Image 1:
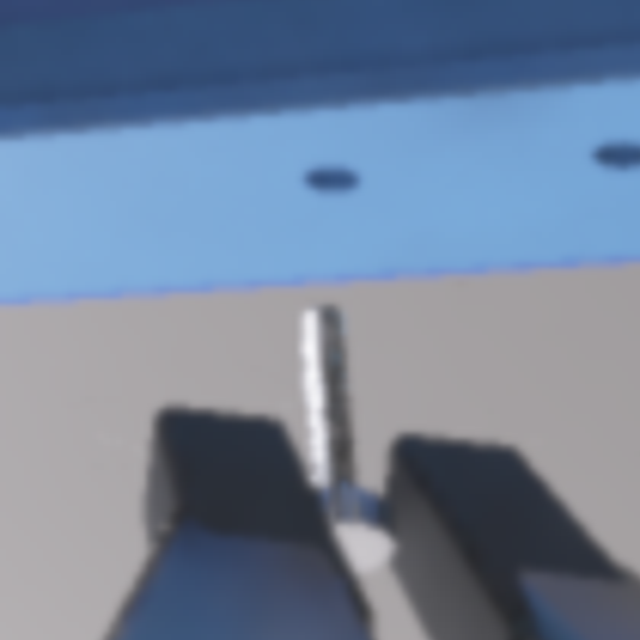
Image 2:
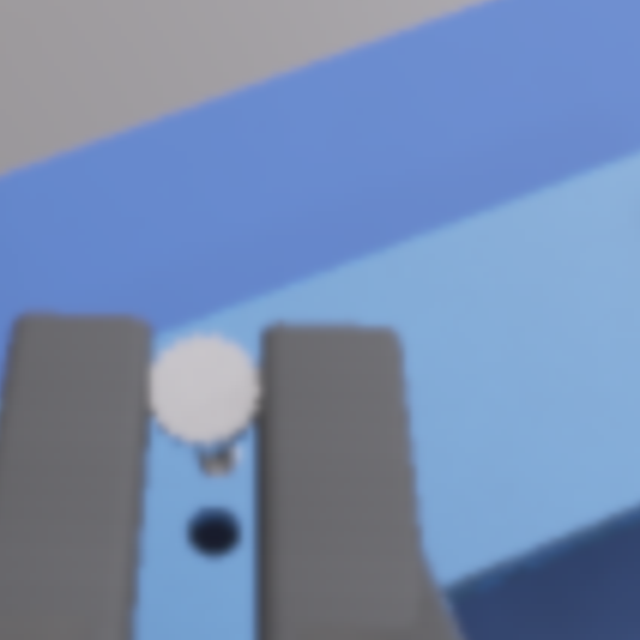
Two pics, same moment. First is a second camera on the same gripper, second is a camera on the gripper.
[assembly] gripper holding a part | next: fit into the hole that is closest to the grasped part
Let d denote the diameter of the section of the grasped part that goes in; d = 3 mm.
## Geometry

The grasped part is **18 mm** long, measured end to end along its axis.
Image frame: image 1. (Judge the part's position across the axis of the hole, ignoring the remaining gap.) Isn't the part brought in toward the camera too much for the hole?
No

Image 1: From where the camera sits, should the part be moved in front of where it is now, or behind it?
in front

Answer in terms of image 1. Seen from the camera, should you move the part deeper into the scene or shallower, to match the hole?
Shallower

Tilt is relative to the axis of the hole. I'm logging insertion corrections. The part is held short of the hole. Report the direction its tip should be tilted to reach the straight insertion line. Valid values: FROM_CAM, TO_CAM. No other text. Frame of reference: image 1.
TO_CAM

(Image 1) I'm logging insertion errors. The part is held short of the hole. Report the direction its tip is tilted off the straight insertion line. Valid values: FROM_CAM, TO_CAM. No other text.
FROM_CAM

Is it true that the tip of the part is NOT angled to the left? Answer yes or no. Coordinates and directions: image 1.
no
